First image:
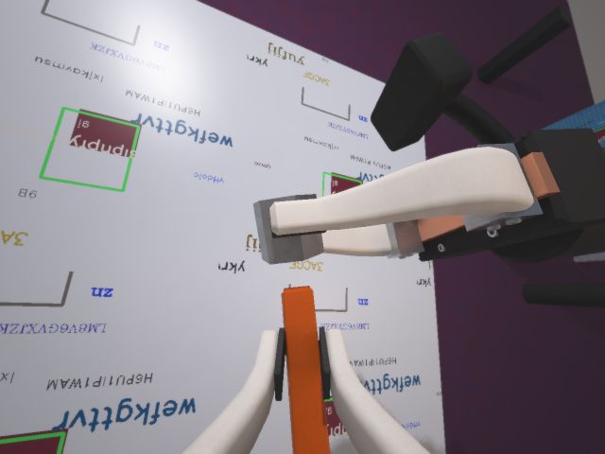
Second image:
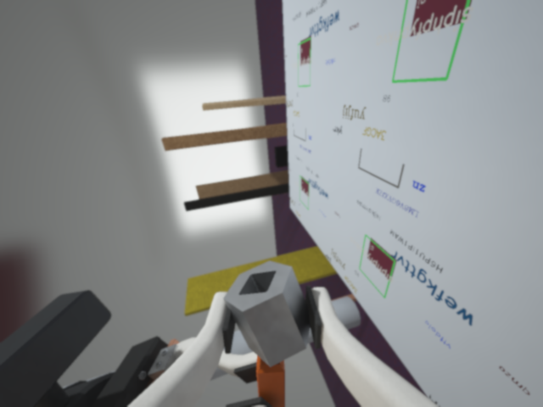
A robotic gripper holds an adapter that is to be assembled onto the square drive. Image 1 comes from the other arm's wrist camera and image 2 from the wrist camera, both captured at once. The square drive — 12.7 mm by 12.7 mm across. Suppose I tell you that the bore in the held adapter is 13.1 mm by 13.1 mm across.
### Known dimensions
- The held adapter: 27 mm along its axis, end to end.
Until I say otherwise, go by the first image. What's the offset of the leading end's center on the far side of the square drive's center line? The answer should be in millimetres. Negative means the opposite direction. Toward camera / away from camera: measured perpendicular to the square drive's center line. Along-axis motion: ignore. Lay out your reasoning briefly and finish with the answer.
The first image: leading end at (292, 256), square drive at (296, 287)
The second image: leading end at (281, 332), square drive at (270, 355)
Let g be the gap along the axis, d the offset away from the first image's camera, and s the offset to the right in the first image
s ≈ -0.3 mm
In the first image it looks 14.4 mm out along the axis: 1.0 g - 0.04 d = 14.4
In the second image it looks 5.2 mm across the axis (right is positive): 0.99 d - 0.14 s = 5.2
Solving: g = 14.6 mm, d = 5.2 mm
Final answer: 5.2
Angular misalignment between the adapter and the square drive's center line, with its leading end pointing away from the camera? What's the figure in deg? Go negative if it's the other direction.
20
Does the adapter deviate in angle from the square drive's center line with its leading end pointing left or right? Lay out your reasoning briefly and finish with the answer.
Leading end at (292, 256)
20 mm back along its center line: (286, 214)
If it were straight, that would be at (289, 216)
The difference has a component of 2.6 px left
At about 2.09 px/mm, that's 2.6 / 2.09 = 1.2 mm
Its back end leans asin(1.2 / 20) = 3° that way, so its leading end points right
Final answer: Right
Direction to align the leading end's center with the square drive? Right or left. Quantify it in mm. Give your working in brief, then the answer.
Leading end at (292, 256), square drive at (296, 287)
Gap along the axis ≈ 14.7 mm
Pushed straight on, it lands at (295, 287)
Its miss has a component of 0.6 px left
Scale that way ≈ 2.24 px/mm
Offset = 0.6 / 2.24 = 0.3 mm
Final answer: Right, 0.3 mm
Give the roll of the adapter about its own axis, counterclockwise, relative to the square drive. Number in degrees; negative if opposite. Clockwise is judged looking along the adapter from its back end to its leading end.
-19
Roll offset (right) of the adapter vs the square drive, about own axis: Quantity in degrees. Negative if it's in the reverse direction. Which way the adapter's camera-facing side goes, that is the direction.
-19
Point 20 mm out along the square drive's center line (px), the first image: (292, 242)
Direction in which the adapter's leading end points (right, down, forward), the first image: [0.14, 0.99, 0.09]
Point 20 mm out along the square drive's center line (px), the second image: (268, 323)
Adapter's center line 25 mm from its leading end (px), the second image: (260, 286)
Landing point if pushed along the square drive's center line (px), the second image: (281, 355)
